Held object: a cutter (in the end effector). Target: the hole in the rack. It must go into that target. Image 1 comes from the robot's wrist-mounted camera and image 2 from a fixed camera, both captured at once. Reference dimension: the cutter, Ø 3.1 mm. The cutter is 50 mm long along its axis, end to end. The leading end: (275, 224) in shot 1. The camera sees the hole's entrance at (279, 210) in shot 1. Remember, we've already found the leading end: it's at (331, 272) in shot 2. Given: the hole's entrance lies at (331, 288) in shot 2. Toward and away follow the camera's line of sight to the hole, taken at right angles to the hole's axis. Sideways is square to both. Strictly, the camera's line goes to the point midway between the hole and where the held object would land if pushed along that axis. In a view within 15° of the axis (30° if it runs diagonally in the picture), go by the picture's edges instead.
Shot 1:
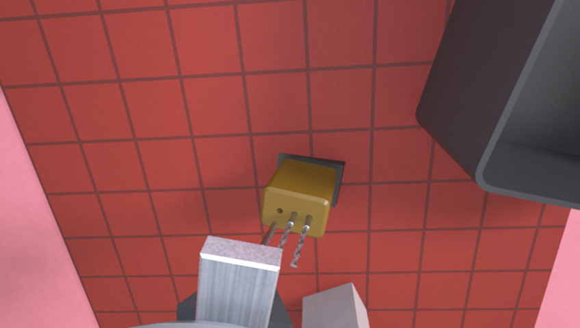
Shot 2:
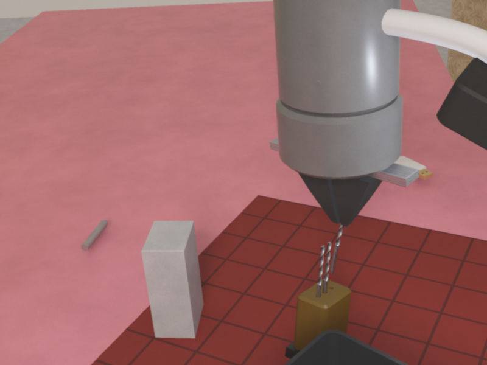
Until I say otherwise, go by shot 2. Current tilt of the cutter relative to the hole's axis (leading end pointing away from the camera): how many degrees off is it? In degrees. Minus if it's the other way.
3
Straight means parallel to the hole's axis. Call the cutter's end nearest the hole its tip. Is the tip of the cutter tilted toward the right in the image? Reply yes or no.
no
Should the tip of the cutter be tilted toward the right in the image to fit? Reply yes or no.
yes
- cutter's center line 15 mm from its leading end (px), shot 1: (266, 239)
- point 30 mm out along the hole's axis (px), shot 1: (262, 245)
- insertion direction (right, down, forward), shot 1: [0.22, -0.37, 0.90]
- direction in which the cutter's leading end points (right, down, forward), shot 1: [0.20, -0.28, 0.94]
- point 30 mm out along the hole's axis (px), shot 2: (334, 248)
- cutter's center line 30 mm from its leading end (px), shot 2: (339, 234)
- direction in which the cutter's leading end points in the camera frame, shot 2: [-0.12, 0.90, 0.41]
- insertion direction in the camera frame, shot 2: [-0.04, 0.94, 0.35]
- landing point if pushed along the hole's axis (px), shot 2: (330, 288)
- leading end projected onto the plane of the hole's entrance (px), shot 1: (281, 211)
